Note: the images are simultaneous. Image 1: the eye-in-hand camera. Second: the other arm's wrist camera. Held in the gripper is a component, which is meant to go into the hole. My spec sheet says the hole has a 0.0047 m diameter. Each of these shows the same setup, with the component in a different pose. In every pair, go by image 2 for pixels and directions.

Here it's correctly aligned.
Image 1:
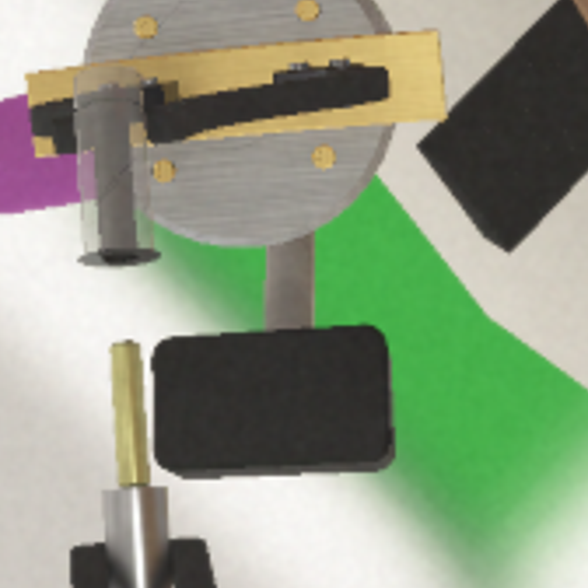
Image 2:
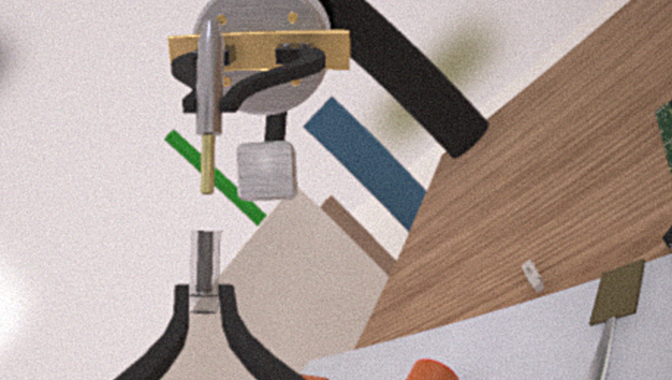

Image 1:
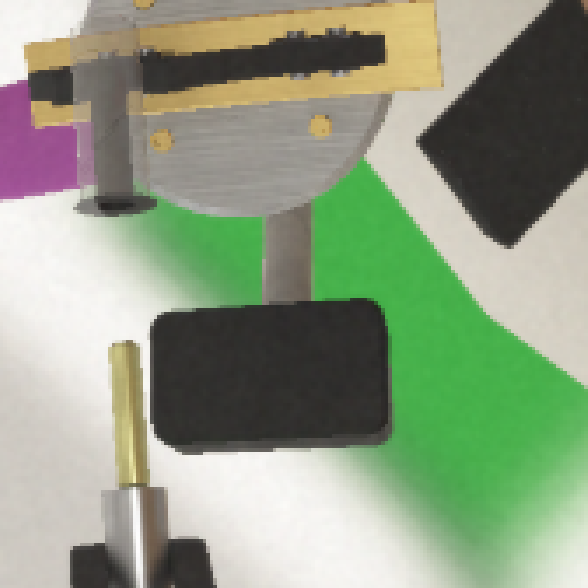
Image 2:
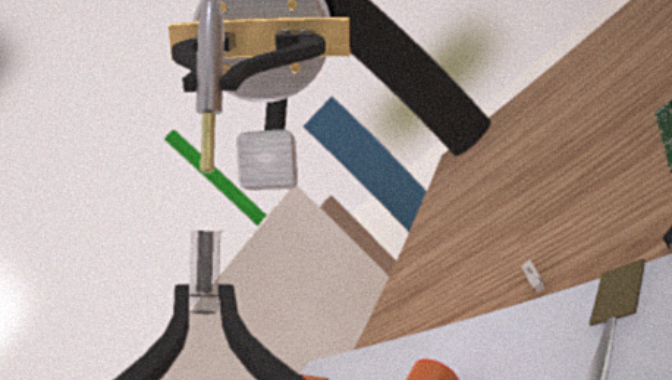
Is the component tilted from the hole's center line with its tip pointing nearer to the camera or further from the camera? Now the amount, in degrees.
0.0 degrees
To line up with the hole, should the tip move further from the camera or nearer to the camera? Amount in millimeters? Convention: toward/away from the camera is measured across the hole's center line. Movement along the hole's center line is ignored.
0.2 mm further
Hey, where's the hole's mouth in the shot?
[205, 230]

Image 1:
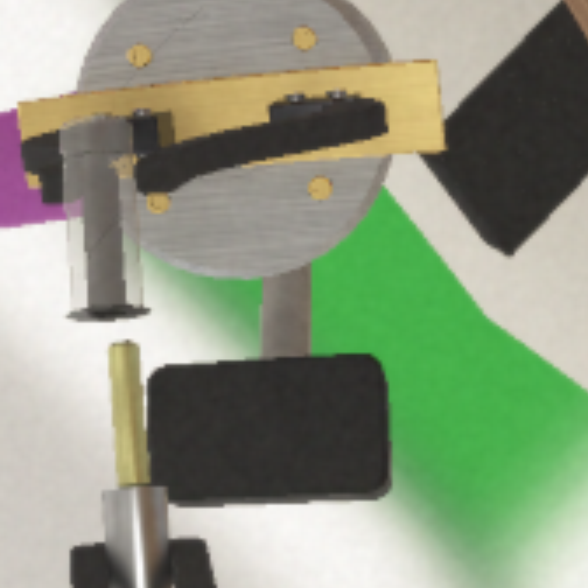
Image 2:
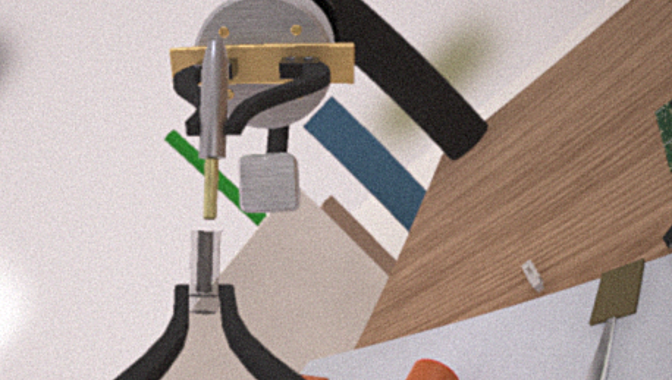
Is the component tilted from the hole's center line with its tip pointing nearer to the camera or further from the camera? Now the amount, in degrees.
0.3 degrees nearer
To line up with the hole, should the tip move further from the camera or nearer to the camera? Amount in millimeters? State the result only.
2.8 mm further
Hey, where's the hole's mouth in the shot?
[205, 230]

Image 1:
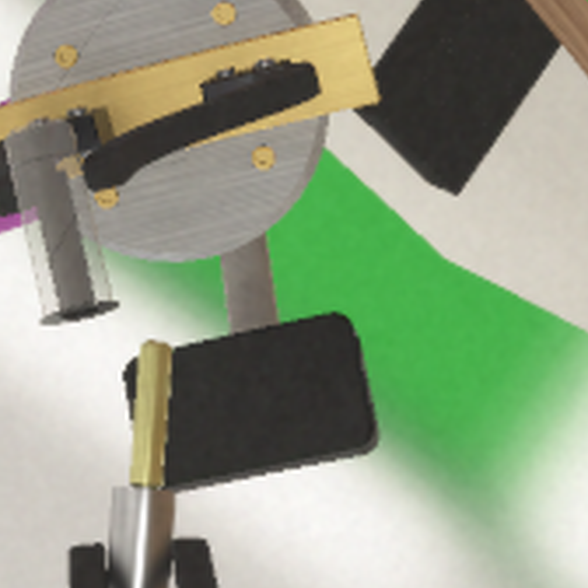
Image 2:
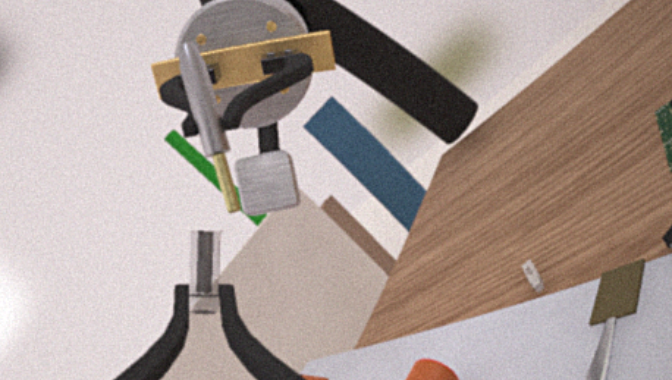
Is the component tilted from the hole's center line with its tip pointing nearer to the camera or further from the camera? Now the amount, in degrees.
2.5 degrees nearer
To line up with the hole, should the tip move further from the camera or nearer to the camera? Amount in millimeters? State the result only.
1.3 mm further
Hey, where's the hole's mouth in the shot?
[205, 230]

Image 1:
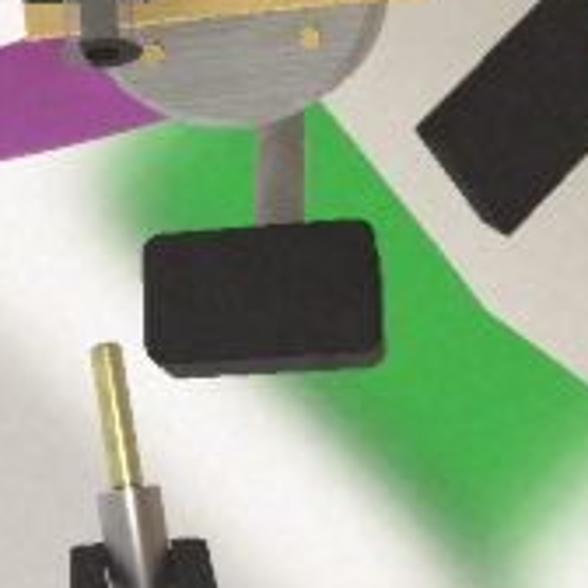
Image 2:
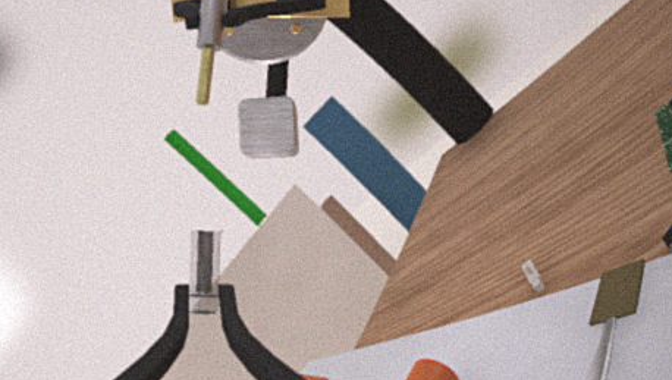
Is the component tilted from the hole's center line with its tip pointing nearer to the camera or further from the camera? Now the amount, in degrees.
1.2 degrees further
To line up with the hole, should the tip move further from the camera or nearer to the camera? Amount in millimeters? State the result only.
1.2 mm further
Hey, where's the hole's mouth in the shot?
[205, 230]

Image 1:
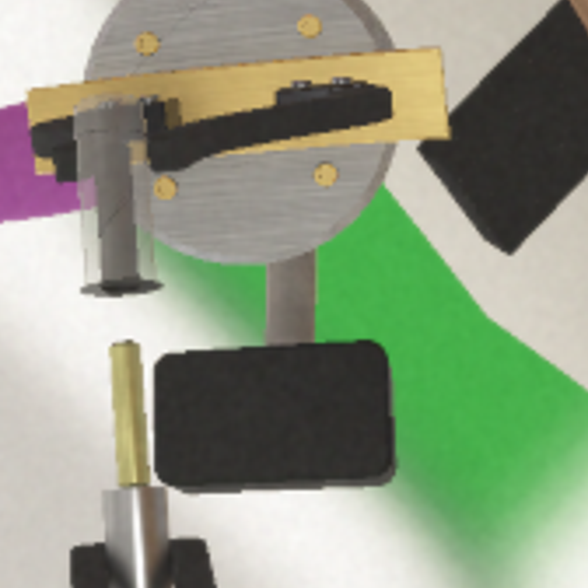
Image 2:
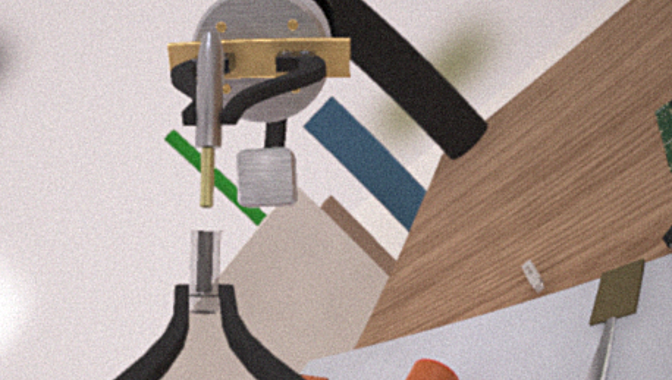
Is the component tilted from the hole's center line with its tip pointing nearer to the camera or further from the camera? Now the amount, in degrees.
0.0 degrees
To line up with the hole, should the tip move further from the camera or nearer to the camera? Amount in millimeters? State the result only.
0.2 mm further
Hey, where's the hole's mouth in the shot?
[205, 230]
